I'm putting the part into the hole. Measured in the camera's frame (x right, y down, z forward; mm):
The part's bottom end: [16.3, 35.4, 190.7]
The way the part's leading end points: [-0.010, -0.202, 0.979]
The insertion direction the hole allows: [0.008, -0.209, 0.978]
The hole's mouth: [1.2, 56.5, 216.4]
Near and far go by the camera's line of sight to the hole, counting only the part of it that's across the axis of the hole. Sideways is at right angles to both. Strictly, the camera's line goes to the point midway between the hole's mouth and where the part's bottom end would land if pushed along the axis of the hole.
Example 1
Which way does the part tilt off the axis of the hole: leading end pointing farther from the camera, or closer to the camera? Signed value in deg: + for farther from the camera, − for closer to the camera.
+0.3

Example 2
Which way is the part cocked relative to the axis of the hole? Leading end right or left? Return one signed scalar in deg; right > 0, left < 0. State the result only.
-1.1

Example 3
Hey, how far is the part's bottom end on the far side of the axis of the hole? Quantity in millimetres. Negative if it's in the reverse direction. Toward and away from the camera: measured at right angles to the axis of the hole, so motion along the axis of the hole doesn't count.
-25

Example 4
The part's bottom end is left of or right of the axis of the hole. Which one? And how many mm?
Right, 17 mm
